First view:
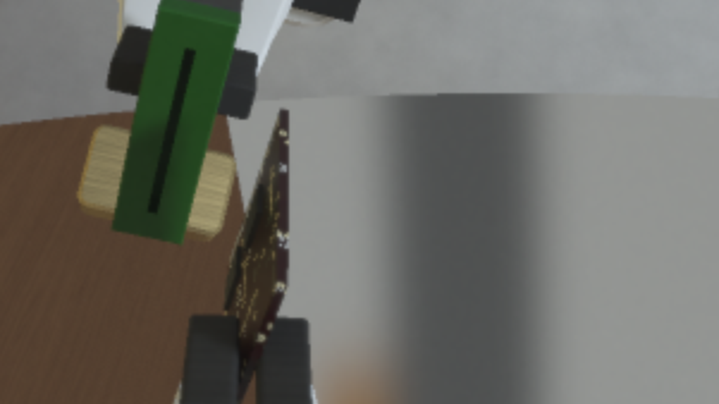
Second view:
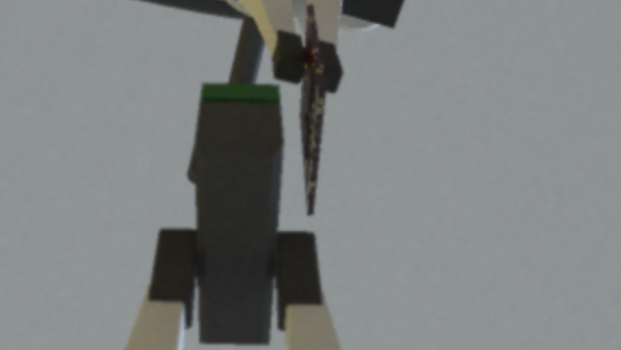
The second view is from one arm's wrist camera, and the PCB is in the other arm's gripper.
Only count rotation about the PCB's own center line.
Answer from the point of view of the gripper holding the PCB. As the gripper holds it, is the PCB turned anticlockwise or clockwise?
clockwise
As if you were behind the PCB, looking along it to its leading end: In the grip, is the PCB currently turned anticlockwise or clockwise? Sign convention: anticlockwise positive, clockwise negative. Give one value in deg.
-13.2
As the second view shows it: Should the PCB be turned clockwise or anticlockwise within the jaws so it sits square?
clockwise
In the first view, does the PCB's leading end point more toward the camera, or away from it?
away
